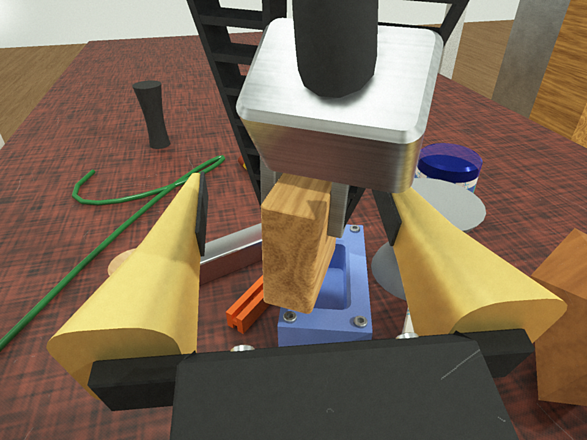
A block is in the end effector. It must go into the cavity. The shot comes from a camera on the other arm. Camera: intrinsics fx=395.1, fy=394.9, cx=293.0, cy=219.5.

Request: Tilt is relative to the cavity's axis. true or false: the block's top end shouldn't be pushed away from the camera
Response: false

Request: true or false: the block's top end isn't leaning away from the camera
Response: true

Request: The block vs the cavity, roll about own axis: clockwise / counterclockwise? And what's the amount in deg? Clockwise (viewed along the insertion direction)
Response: Clockwise, 13 degrees

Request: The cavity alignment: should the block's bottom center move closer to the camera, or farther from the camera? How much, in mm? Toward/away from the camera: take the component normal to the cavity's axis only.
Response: Farther, 15 mm

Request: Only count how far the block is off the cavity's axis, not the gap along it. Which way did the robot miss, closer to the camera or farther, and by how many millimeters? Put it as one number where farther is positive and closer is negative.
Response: -15 mm

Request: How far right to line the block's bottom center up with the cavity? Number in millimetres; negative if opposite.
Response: 11

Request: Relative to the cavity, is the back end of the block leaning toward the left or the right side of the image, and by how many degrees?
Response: Toward the right side, 2 degrees

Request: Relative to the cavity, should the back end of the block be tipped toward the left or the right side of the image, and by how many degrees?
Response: Toward the left side, 2 degrees

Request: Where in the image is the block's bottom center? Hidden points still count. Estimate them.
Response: [301, 272]

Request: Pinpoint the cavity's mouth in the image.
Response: [322, 270]

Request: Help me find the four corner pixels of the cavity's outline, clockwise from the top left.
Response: [302, 239], [345, 241], [347, 307], [295, 304]

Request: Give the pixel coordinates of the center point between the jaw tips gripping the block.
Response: [305, 219]

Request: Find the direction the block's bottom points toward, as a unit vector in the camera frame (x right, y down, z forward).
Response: [-0.03, 0.79, 0.61]

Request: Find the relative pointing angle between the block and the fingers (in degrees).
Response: 0 degrees

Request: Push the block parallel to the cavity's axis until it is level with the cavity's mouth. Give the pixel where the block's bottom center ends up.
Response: [301, 288]
